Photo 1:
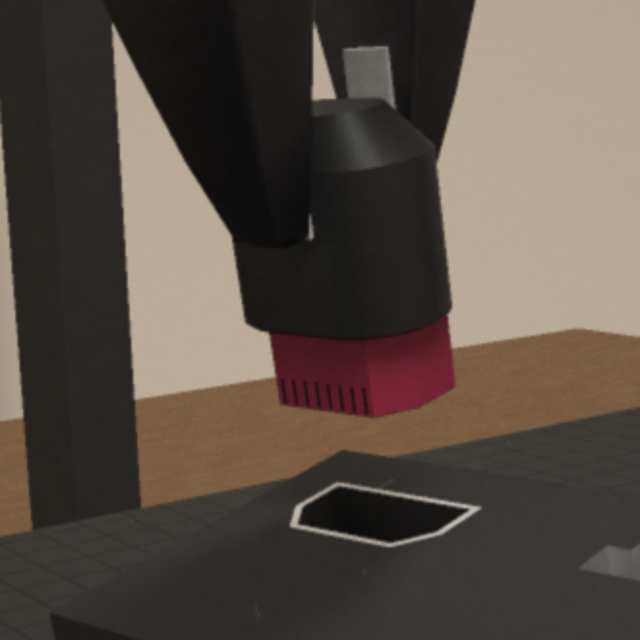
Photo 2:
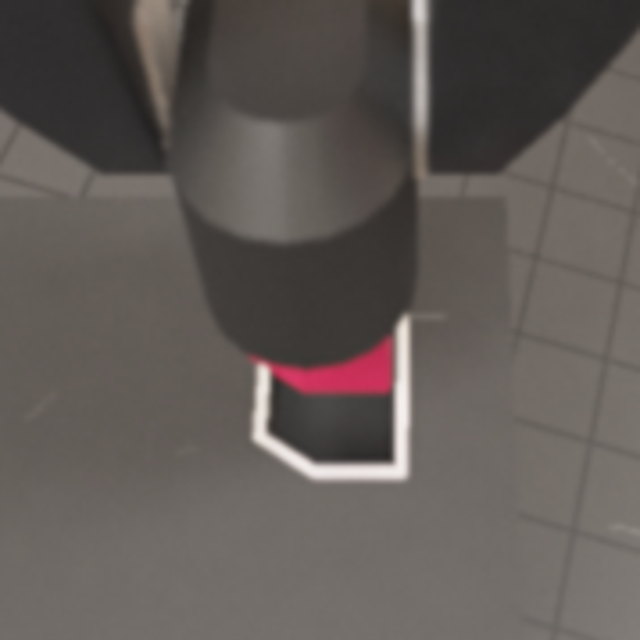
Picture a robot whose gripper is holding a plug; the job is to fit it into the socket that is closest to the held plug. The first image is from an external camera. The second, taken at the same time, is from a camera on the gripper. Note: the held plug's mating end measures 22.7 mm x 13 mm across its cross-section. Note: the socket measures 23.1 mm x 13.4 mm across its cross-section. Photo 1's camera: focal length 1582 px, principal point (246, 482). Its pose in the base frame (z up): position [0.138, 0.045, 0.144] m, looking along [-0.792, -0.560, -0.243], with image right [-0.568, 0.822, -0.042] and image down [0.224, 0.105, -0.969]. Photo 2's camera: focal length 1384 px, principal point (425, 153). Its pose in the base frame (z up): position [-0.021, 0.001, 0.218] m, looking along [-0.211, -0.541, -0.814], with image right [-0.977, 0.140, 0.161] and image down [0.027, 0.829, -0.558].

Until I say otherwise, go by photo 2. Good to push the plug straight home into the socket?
Yes. It's lined up and straight, so push it straight in.
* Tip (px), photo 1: (357, 395)
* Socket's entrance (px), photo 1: (373, 515)
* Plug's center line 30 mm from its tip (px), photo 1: (326, 169)
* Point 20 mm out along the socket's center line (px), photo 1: (354, 375)
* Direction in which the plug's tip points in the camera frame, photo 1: [0.15, 0.92, 0.36]
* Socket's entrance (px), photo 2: (333, 361)
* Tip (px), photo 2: (323, 280)
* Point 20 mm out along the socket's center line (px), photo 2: (321, 265)
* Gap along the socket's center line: 17.2 mm
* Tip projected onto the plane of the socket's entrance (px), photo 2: (333, 361)
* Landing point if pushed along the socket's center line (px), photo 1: (372, 515)
